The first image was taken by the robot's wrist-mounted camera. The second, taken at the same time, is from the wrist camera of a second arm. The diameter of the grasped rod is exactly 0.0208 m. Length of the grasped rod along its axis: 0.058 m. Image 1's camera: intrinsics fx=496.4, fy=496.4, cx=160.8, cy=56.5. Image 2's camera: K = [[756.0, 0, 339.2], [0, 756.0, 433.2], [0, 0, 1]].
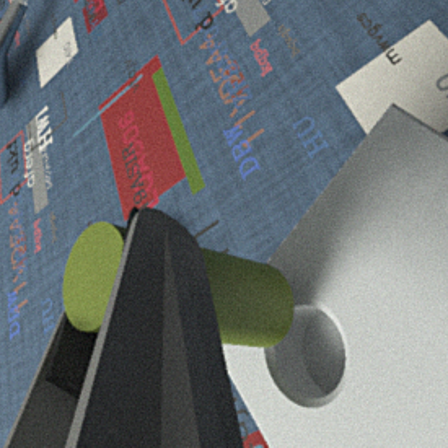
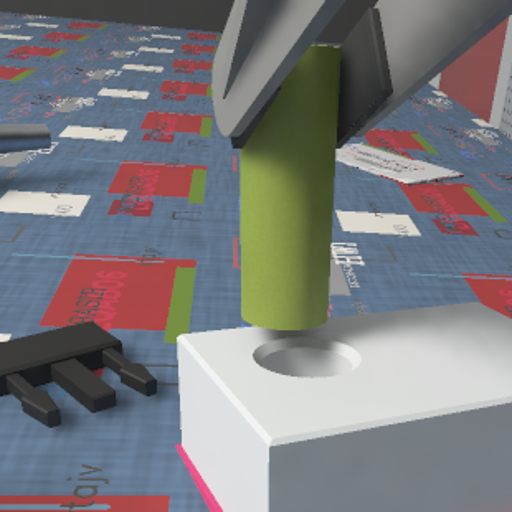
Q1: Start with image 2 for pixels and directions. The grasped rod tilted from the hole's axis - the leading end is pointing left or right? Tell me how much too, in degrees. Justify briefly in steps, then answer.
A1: Leading end at (284,315)
50 mm back along its center line: (289,87)
If it were straight, that would be at (289,87)
The difference has a component of 0.2 px right
At about 4.78 px/mm, that's 0.2 / 4.78 = 0.0 mm
Its rear end leans asin(0.0 / 50) = 0° that way
So: 0°
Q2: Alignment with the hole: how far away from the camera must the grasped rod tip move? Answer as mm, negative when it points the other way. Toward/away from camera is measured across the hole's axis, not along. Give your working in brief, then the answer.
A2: Image 2: leading end at (284,315), hole at (307,356)
Image 1: leading end at (261,304), hole at (303,349)
Let g be the gap along the axis, d the offset away from image 2's camera, and s the offset to the right in image 2
s ≈ -5.6 mm
In image 2 it looks 9.5 mm out along the axis: 0.93 g + 0.37 d + 0.01 s = 9.5
In image 1 it looks -9.7 mm across the axis (down is positive): -0.94 d - 0.33 s = -9.7
Solving: g = 5.4 mm, d = 12.3 mm
So: -12.3
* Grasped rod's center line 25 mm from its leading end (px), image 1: (200,293)
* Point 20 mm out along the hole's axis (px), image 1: (257,344)
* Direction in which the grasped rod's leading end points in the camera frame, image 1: [0.71, 0.40, 0.58]
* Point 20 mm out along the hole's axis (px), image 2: (310,270)
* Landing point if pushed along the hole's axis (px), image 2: (284,336)
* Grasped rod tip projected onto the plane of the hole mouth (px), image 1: (272,306)
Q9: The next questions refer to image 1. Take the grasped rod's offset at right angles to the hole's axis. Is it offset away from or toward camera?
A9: Away
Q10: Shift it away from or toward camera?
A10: Toward
